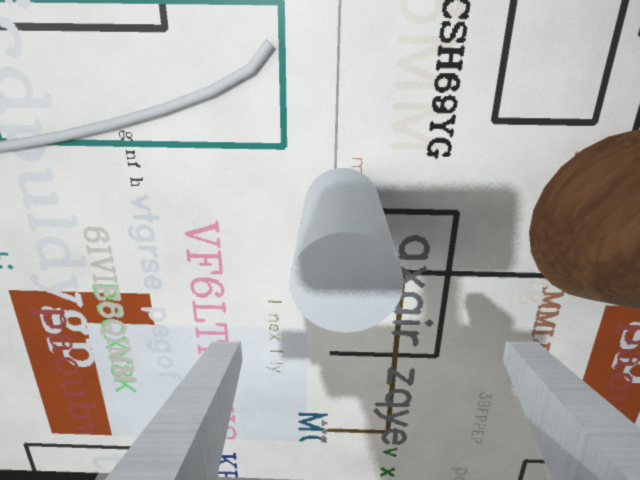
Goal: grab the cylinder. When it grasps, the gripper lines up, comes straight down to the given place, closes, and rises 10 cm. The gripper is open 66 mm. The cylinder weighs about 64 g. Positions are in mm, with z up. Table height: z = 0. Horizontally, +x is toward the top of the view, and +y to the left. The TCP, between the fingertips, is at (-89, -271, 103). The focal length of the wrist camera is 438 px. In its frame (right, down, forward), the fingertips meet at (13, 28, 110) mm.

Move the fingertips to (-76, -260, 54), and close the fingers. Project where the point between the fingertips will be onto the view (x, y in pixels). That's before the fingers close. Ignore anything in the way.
(330, 230)

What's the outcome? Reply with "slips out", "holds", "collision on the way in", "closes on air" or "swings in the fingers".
holds
